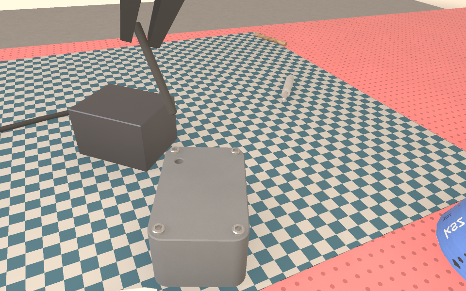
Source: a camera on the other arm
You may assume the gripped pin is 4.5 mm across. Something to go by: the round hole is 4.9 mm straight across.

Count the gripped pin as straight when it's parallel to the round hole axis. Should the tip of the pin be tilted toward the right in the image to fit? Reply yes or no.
no
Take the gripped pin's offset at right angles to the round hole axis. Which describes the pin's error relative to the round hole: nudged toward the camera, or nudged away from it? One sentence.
It's nudged away from the camera.
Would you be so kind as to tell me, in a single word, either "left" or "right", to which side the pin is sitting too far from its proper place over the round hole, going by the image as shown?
left
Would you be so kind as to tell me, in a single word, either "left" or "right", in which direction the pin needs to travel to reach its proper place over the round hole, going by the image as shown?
right
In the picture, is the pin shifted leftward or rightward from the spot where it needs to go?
It's shifted leftward.
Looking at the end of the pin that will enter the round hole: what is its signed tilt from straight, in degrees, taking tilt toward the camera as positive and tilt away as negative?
11.2°
